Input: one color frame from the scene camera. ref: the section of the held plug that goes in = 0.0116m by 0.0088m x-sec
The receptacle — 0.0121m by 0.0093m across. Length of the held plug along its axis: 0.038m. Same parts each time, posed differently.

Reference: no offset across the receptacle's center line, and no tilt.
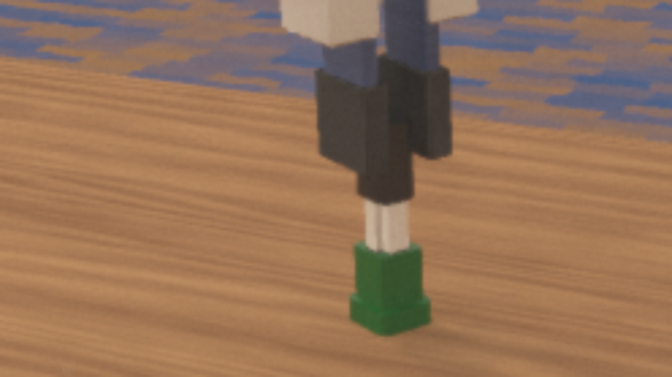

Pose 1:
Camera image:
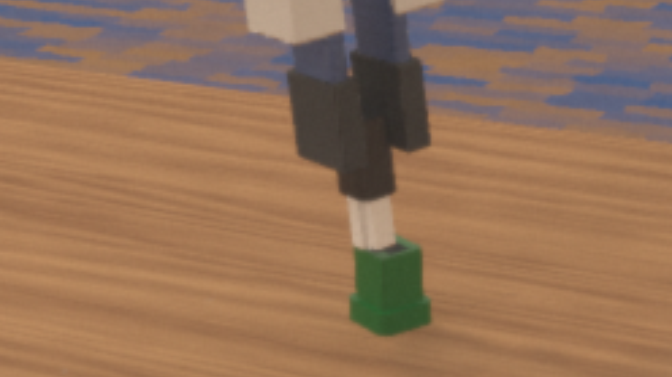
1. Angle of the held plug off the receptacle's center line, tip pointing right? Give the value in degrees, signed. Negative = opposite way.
5

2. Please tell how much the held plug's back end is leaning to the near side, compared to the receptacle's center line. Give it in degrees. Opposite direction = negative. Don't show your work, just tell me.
-1

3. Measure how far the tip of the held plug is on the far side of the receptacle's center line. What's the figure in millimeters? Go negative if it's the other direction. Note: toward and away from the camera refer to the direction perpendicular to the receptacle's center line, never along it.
-5.4
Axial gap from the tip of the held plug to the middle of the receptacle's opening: 3.3 mm

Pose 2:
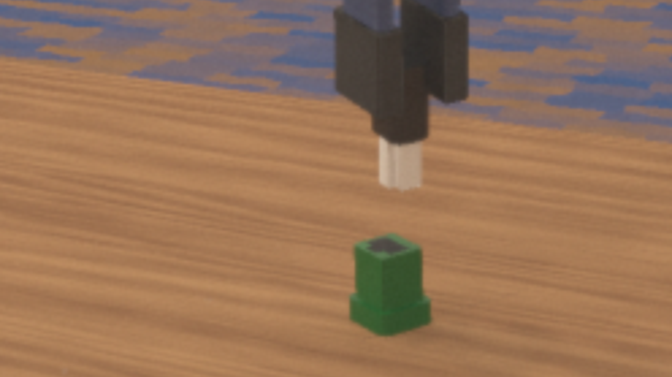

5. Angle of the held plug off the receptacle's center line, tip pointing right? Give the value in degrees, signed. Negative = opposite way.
-2

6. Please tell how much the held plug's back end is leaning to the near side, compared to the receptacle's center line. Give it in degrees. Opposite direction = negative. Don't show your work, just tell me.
6

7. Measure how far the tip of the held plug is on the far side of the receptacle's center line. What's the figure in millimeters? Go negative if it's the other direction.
7.5
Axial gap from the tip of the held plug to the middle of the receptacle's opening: 16.4 mm

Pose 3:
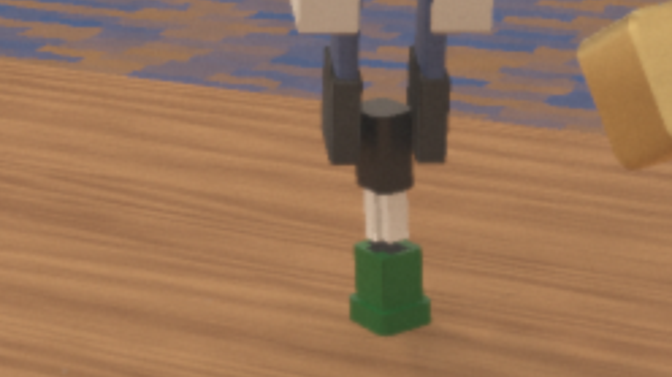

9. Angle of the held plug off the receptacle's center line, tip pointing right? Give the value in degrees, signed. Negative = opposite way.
0

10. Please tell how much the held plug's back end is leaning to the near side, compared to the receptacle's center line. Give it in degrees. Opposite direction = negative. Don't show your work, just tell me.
0

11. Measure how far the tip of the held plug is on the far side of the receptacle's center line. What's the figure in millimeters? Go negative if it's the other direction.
-0.1
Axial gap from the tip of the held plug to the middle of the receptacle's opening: 3.2 mm

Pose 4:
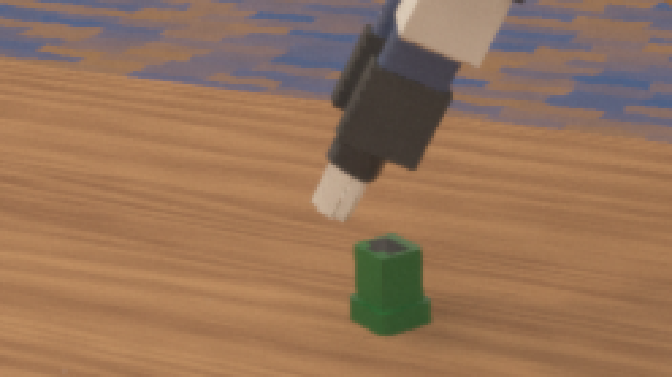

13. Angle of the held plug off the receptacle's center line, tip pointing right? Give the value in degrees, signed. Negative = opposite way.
-27

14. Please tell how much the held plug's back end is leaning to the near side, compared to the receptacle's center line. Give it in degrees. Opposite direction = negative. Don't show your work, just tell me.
5

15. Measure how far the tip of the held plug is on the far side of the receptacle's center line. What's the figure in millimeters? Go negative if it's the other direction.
22.1
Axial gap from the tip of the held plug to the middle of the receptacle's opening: 3.0 mm
